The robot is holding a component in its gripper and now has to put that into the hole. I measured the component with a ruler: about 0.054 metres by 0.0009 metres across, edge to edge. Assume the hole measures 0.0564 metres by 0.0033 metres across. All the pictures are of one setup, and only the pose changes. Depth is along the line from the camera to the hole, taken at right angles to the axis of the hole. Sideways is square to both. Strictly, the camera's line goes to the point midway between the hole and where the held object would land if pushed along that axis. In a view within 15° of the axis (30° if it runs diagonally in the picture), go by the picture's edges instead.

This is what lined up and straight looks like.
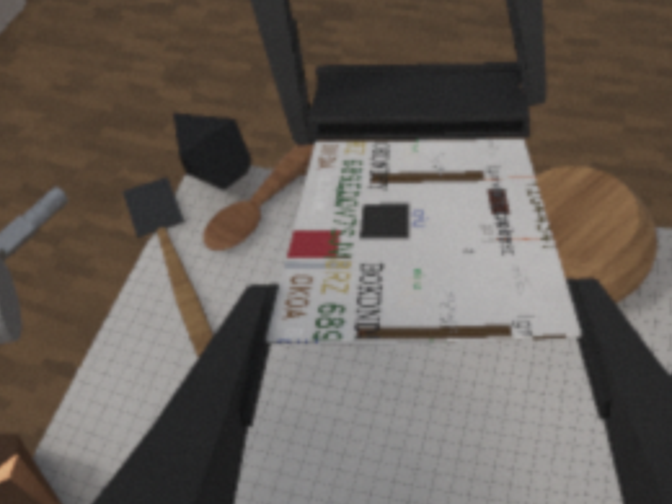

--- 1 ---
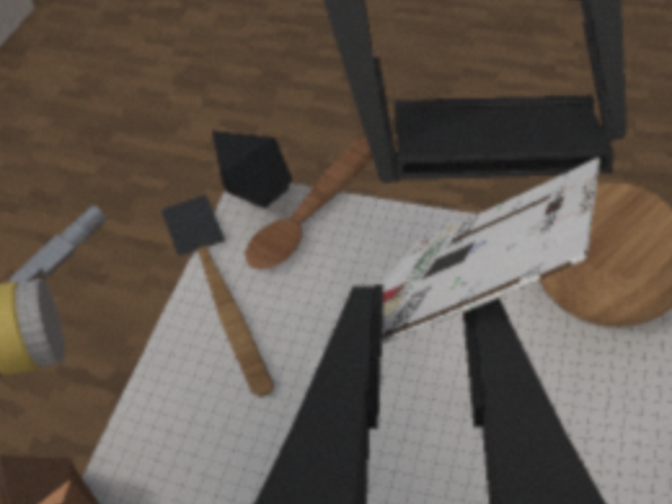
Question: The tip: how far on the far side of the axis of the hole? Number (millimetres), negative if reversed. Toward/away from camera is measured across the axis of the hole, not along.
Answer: 5
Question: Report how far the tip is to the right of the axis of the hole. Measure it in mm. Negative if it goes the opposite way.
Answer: -2
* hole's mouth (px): [506, 166]

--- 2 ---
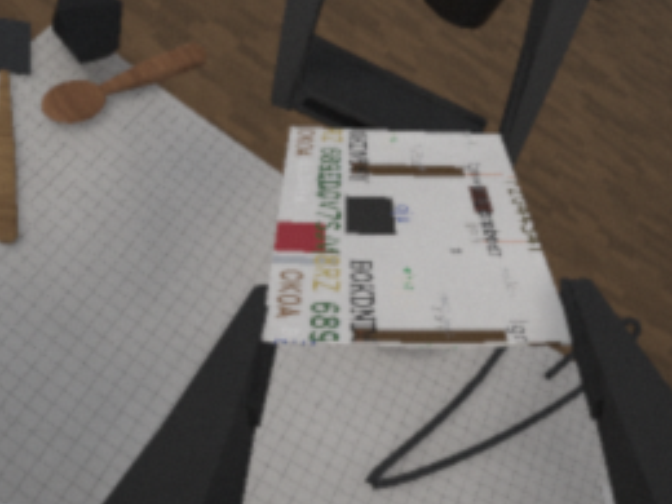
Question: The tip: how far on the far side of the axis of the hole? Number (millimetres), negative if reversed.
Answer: -8
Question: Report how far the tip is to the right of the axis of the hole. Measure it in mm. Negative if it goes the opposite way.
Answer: 0
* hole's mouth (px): [398, 146]

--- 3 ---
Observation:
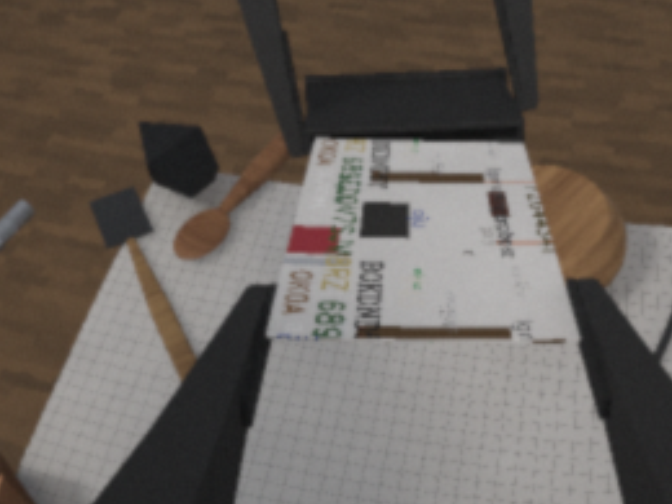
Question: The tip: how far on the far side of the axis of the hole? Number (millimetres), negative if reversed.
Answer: -3
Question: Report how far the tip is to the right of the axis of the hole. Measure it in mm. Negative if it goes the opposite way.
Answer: 1
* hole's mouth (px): [415, 137]

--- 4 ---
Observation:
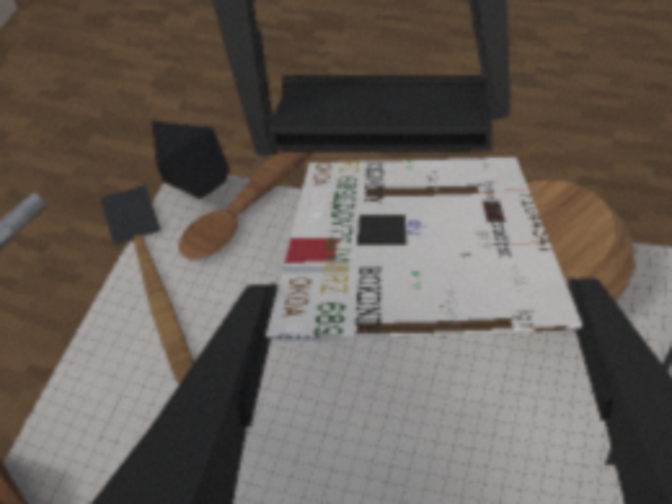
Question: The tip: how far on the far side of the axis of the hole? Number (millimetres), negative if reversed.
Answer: 3
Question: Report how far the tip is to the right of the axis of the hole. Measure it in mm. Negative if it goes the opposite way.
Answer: 9
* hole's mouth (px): [380, 141]

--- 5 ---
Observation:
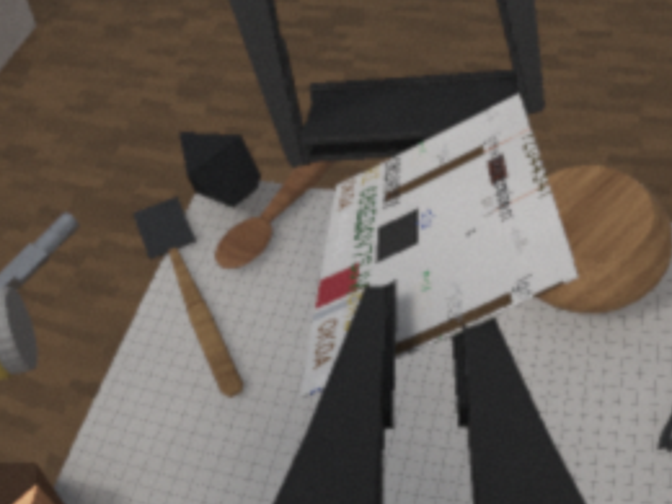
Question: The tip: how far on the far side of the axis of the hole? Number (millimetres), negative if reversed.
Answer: -2
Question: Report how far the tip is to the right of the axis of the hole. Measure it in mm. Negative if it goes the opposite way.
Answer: 3
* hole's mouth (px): [414, 144]

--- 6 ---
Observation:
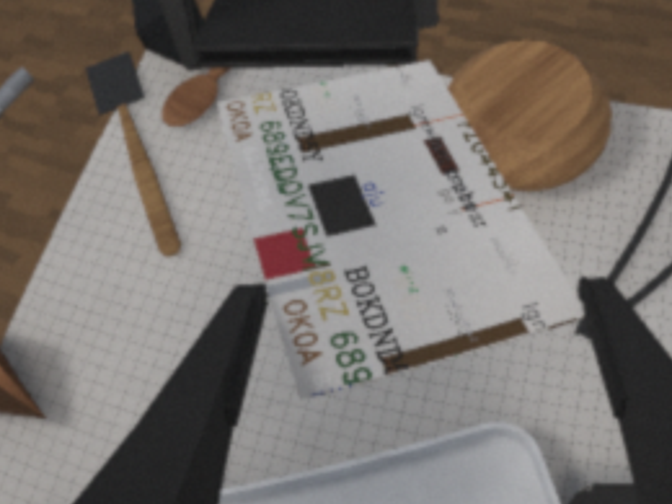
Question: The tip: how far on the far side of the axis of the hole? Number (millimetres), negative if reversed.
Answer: -4
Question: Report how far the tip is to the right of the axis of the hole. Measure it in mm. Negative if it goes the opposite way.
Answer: 7
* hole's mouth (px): [303, 56]

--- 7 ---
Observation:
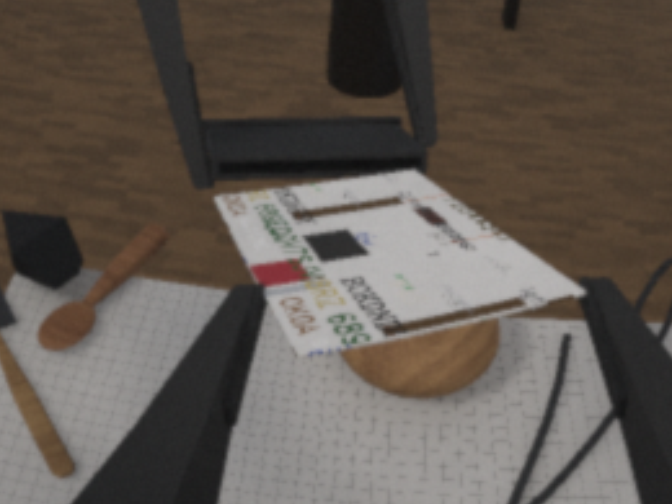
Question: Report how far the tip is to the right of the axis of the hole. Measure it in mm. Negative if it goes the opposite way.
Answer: -4
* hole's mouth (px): [321, 166]
